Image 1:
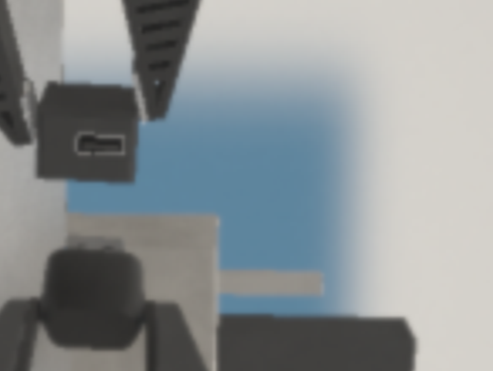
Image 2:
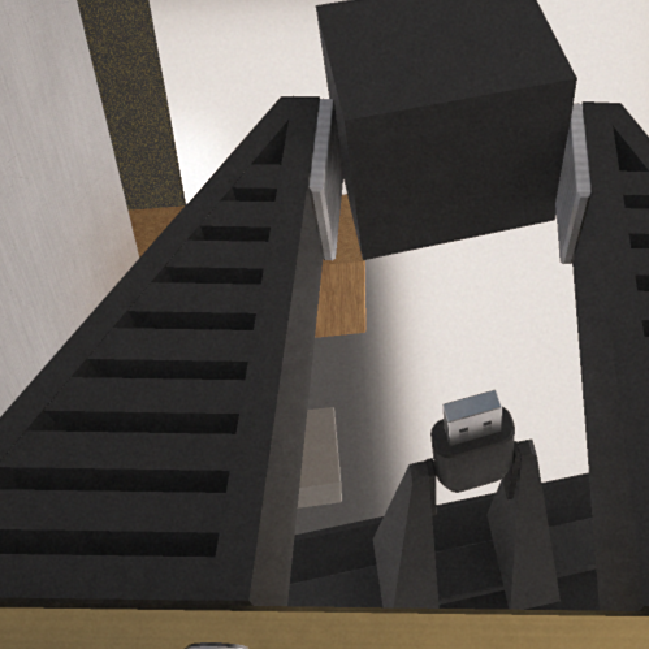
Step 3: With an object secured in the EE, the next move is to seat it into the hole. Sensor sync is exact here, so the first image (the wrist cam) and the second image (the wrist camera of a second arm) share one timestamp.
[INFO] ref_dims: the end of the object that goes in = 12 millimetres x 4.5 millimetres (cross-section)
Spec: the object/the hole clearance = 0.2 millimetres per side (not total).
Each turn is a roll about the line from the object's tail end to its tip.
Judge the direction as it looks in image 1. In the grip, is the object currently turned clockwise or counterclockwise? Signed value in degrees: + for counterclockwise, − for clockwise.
-4
